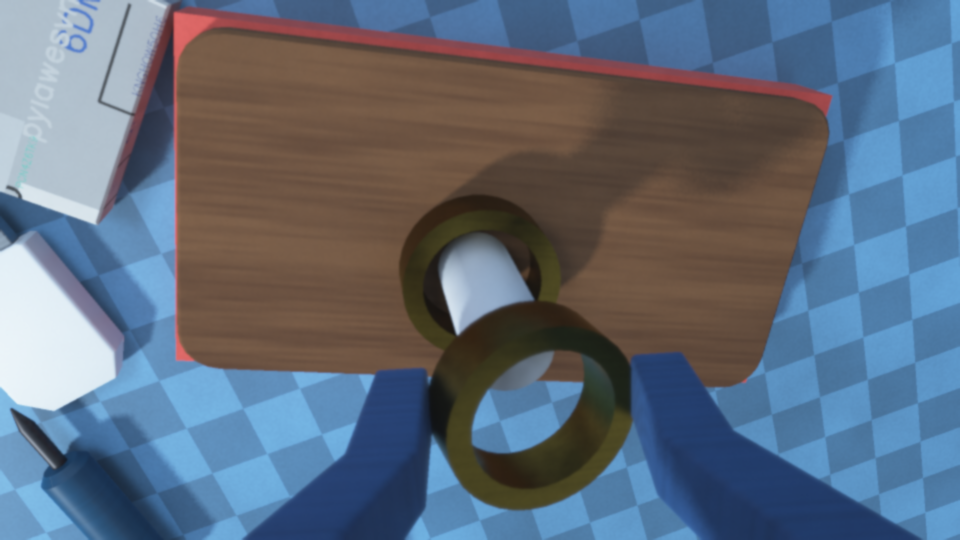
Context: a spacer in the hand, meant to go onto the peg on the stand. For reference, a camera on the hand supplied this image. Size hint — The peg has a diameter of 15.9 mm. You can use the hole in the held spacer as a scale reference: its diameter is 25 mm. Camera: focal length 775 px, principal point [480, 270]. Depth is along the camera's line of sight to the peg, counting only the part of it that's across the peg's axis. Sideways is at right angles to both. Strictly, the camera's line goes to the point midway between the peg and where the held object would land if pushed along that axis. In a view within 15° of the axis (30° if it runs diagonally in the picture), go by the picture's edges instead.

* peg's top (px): [510, 351]
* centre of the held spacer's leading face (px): [518, 389]
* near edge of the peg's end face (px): [494, 314]
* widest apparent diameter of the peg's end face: 91 px
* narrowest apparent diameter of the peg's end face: 78 px
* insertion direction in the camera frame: [-0.17, -0.38, 0.91]
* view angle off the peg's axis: 31°
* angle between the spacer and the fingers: 20°
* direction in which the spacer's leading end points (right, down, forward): [-0.35, -0.34, 0.87]
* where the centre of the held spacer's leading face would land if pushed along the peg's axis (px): [513, 376]

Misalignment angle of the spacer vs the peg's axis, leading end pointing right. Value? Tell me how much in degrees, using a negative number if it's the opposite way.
-11

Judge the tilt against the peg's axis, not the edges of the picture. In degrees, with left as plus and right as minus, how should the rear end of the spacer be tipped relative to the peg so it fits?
+11°

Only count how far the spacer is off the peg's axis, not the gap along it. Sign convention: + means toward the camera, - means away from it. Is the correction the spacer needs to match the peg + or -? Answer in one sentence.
The correction is +.

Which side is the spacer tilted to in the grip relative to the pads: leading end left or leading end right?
left
